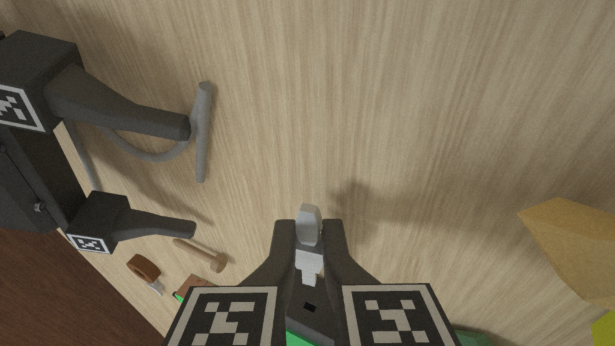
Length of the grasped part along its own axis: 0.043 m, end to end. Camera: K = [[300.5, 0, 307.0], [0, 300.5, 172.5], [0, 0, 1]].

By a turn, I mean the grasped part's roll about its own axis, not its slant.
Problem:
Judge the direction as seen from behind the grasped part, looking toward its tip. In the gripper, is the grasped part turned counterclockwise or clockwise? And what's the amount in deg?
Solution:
16 deg clockwise

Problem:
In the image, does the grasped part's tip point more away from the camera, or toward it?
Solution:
Away
